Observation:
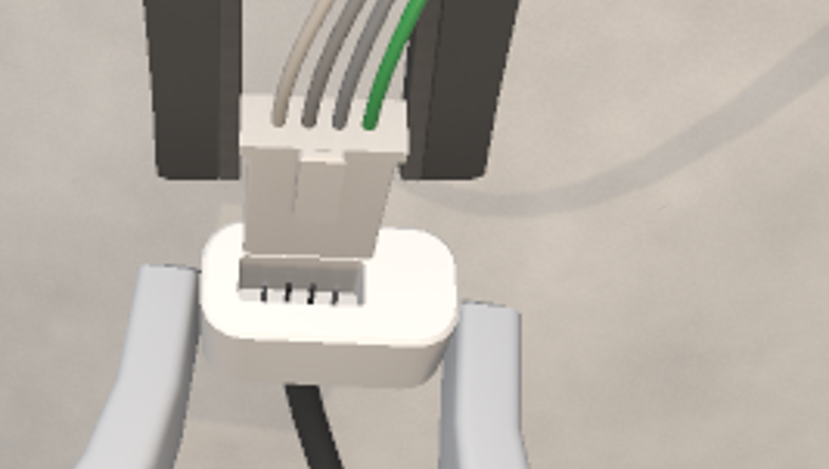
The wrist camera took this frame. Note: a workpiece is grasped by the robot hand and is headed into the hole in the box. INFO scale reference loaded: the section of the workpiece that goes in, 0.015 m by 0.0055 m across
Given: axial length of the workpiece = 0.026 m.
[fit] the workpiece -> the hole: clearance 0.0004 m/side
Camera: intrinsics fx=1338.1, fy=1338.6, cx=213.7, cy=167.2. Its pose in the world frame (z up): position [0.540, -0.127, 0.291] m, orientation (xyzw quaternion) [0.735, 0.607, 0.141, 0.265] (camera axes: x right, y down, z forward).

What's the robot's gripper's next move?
It's lined up and straight, so push it straight in.
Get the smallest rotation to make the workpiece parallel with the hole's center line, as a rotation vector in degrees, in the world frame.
[0, 0, 0]
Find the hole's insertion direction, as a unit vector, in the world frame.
[0.86, -0.25, -0.45]
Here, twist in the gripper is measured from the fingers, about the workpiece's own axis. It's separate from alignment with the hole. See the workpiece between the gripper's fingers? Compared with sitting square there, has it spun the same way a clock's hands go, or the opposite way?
It has spun the same way as a clock's hands, by 3°.
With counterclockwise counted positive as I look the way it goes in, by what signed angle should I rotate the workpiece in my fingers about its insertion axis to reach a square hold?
3°
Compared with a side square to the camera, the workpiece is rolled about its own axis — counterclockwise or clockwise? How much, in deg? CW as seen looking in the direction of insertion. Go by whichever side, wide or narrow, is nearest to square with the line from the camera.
Counterclockwise, 6 degrees
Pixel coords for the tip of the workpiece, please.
(308, 235)
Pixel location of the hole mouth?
(301, 280)
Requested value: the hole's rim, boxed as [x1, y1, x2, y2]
[237, 254, 365, 306]
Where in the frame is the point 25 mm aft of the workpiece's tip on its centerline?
(323, 126)
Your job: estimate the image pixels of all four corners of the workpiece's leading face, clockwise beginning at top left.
(244, 211), (372, 217), (373, 260), (242, 254)
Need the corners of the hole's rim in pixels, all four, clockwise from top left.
(239, 254), (365, 260), (365, 306), (237, 300)
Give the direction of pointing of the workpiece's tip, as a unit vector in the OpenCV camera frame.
[0.00, 0.48, 0.88]
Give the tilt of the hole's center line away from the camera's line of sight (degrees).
24 degrees
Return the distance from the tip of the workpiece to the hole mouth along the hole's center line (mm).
12.6 mm
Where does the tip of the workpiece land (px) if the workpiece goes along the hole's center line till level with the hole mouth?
(301, 280)
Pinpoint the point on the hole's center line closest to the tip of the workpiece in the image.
(308, 236)
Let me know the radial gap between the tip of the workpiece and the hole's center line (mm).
0.0 mm
